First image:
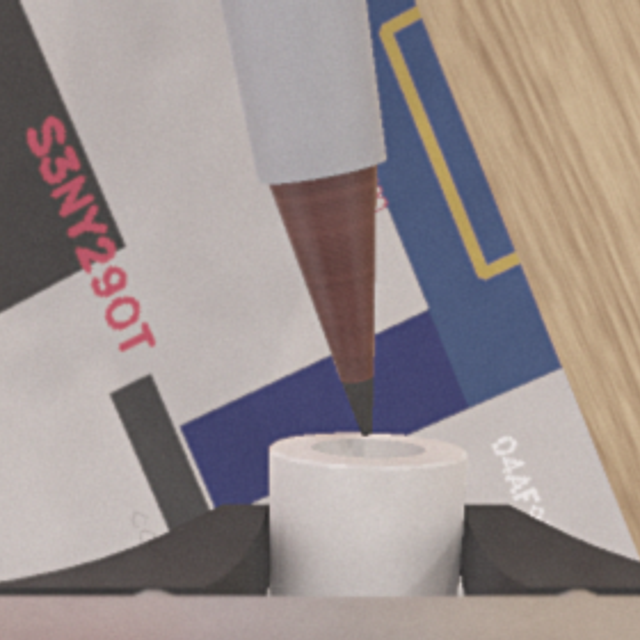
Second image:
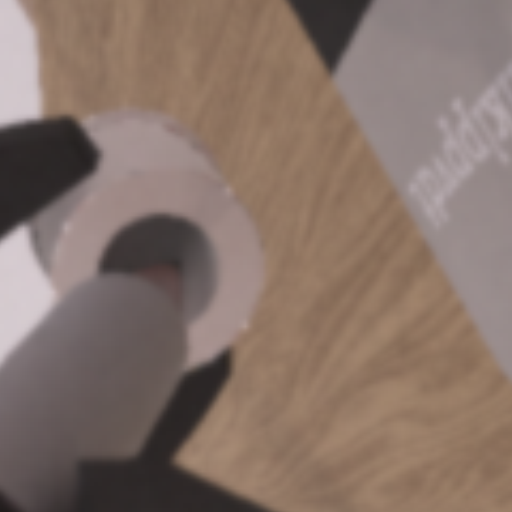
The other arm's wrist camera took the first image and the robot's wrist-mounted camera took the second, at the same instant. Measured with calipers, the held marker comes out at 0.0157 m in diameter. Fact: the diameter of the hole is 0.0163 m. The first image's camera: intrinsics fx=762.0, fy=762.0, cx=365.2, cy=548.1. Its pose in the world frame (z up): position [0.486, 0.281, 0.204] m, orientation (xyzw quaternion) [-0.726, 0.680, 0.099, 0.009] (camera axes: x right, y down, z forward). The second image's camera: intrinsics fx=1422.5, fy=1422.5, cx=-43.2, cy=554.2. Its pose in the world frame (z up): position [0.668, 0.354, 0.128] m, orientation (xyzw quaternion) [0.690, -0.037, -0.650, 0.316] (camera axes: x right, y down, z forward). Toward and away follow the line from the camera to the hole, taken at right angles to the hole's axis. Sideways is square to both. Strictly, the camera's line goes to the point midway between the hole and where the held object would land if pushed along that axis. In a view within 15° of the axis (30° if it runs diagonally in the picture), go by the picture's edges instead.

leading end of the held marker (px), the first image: (367, 434)
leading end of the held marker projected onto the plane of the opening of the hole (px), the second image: (174, 262)
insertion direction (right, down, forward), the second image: [-0.01, -0.43, 0.90]
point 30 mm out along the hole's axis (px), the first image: (375, 219)
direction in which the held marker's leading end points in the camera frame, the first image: [0.16, 0.83, 0.53]
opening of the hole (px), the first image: (368, 447)
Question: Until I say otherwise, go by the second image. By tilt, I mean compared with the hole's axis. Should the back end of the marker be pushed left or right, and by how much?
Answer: Right, 16°
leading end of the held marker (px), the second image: (175, 265)
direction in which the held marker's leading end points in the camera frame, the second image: [0.32, -0.42, 0.85]
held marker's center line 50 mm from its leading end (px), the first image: (296, 19)
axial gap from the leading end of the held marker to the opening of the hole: 2 mm
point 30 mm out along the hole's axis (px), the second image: (193, 344)
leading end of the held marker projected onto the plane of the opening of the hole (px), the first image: (366, 444)
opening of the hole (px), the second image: (158, 275)
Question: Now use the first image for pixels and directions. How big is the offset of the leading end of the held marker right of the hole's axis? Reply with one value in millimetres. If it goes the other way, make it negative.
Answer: 0
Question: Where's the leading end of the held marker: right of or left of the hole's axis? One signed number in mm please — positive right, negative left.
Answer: 0
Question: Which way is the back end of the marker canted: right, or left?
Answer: It's canted left.
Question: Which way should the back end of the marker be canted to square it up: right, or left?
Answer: It should be canted right.
